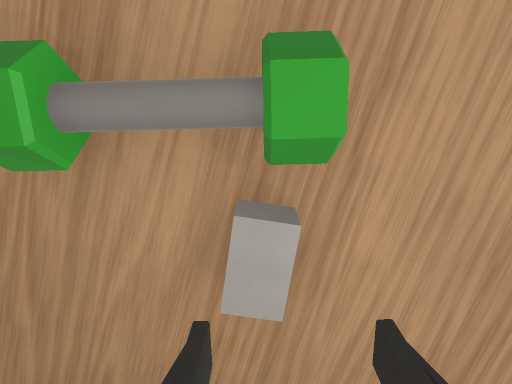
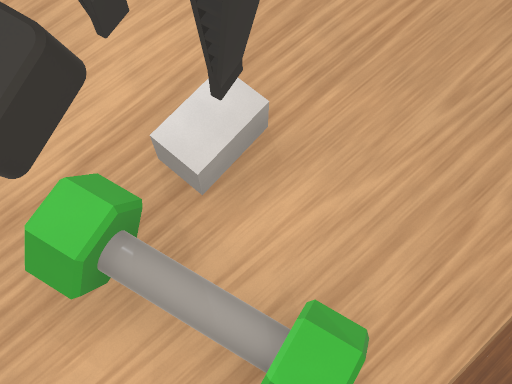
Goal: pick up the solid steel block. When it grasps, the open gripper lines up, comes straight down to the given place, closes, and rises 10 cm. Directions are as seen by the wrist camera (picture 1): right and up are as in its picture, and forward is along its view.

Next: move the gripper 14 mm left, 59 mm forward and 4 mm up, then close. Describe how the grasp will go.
The fingers miss it, and close on air.

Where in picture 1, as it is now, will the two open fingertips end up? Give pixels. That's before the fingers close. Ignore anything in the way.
(199, 282) and (305, 281)

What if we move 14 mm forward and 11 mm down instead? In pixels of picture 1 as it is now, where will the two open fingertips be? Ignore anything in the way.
(216, 353) and (360, 352)

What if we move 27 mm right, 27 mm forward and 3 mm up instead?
(282, 305) and (412, 304)

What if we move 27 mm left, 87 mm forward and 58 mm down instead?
(187, 371) and (278, 370)
